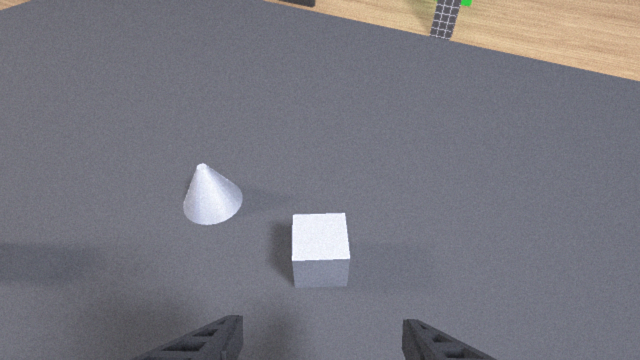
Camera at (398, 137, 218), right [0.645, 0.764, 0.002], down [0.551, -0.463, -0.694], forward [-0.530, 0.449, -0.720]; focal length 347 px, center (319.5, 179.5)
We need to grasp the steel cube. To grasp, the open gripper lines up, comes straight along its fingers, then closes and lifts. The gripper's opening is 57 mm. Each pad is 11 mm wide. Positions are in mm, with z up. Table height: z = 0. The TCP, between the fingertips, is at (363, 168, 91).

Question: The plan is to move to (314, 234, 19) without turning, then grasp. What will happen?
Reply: A finger hits the steel cube on the way in.

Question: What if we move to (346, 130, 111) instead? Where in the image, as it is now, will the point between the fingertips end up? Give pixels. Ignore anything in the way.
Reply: (186, 348)

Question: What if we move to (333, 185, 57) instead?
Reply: (309, 288)

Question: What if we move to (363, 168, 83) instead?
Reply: (322, 339)

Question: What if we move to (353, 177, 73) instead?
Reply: (323, 317)

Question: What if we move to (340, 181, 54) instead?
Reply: (312, 306)

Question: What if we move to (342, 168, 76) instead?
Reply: (290, 307)
